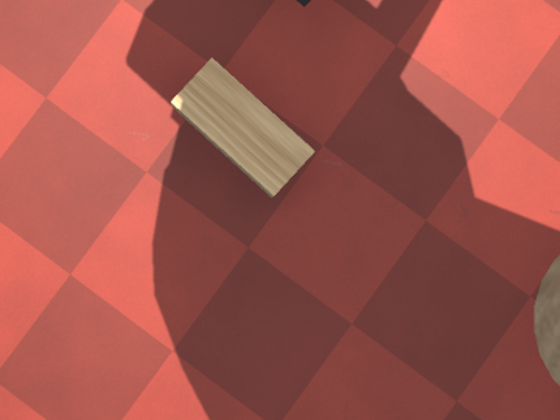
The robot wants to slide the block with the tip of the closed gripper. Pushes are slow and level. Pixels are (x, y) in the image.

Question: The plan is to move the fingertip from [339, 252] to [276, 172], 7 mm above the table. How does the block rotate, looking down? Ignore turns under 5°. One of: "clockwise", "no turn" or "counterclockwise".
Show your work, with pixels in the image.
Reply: In the image, it goes mostly up.
The center of mass is at [242, 128].
The push's line passes through the center of mass.
Pushing up, through the center of mass, slides it with almost no turn.
Answer: no turn
